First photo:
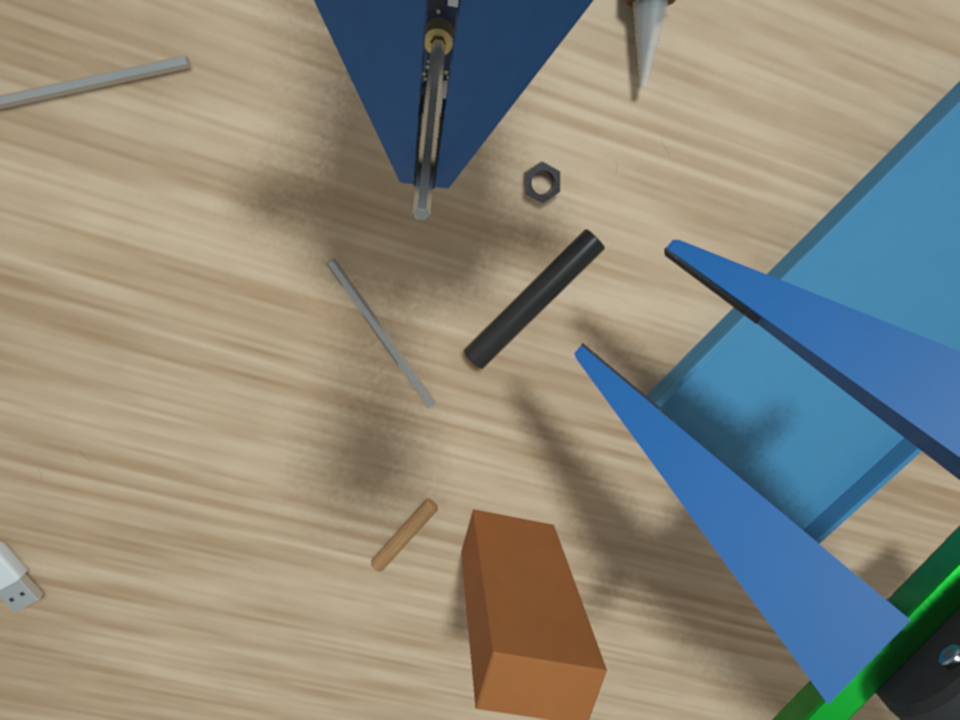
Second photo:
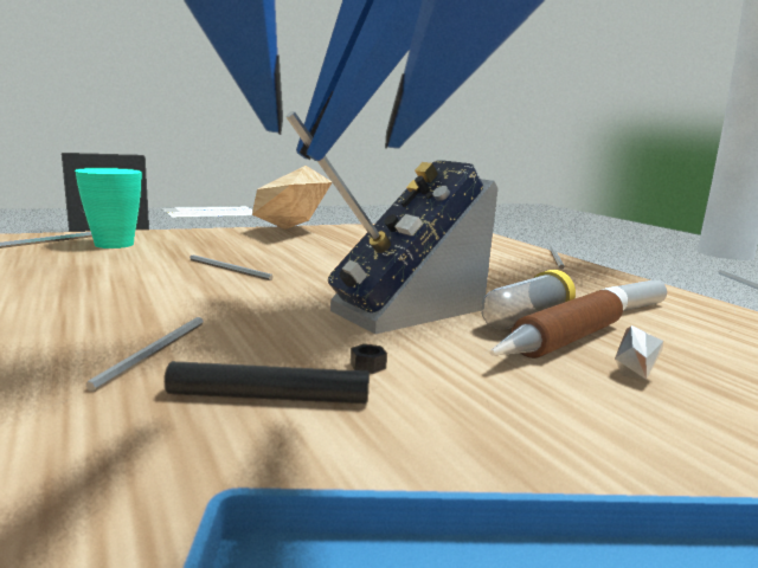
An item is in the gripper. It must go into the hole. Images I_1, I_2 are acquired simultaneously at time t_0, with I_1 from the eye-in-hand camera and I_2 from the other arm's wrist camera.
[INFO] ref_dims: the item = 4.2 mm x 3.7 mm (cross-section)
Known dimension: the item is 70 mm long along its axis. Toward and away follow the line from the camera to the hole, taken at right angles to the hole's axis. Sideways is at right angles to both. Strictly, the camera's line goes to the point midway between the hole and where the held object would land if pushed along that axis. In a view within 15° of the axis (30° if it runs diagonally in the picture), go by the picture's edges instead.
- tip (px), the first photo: x=438, y=45
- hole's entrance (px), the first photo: x=438, y=42
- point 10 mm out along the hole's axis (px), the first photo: x=435, y=62
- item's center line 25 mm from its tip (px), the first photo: x=433, y=97
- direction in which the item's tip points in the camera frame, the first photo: [0.02, -0.84, 0.54]
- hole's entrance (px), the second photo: x=377, y=238
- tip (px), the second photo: x=376, y=236
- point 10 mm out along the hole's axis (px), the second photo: x=366, y=223
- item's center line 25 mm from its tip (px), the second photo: x=348, y=197
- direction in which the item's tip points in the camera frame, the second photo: [0.48, 0.63, 0.61]
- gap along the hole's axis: 1 mm
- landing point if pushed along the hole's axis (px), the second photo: x=377, y=238
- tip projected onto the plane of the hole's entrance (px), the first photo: x=438, y=43
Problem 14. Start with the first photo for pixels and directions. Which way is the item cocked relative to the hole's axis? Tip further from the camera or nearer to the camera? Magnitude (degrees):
0.0°
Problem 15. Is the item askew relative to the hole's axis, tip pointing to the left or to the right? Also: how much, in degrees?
0.1° left
